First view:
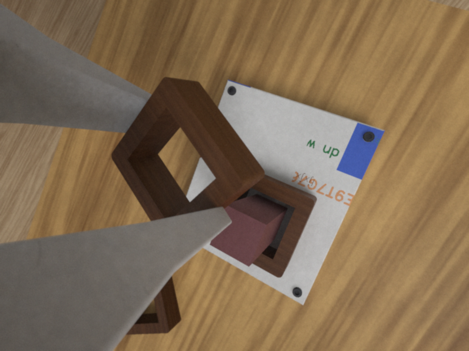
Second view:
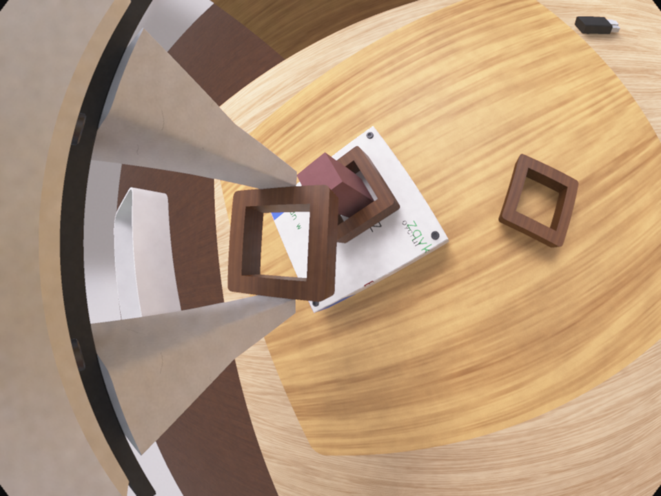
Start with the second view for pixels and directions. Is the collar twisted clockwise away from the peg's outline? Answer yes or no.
Yes
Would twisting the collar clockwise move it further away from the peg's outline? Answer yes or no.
Yes
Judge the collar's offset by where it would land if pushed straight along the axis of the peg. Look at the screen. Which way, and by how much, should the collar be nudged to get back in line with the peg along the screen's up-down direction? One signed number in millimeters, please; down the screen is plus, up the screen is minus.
-33 mm
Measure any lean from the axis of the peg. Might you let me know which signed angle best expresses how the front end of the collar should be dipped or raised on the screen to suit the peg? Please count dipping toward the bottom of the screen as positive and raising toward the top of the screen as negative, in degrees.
-5°
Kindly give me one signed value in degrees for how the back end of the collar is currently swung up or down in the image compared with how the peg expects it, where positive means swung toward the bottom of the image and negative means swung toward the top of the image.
-5°
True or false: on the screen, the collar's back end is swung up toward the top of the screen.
True
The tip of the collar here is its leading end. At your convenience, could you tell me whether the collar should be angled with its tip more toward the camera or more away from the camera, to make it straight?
Toward
